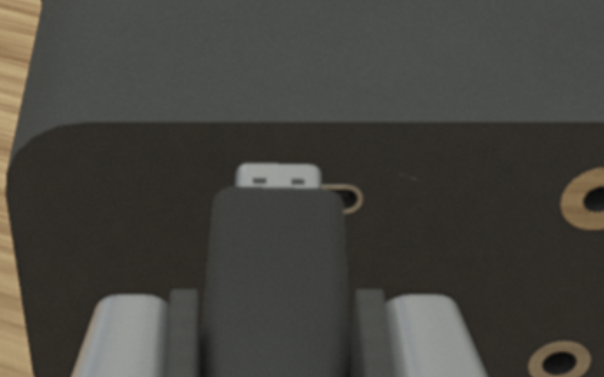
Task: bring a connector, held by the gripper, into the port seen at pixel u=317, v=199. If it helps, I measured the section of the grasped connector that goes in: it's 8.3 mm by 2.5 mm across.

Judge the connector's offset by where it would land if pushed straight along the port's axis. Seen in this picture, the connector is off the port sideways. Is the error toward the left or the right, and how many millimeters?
Toward the left, 4 mm
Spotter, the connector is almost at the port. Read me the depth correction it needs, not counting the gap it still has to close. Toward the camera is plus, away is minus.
-11 mm
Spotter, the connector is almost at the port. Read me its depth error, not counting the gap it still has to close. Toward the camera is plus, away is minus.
+11 mm
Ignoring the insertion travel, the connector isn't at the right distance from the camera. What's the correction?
Move it farther from the camera.
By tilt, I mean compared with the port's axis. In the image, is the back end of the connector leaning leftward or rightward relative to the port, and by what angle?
Leftward, 2°
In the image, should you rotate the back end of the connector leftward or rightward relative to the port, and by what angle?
Rightward, 2°
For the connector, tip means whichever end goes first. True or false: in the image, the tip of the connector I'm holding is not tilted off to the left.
True
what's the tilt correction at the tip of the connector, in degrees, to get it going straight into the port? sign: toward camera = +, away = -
+5°
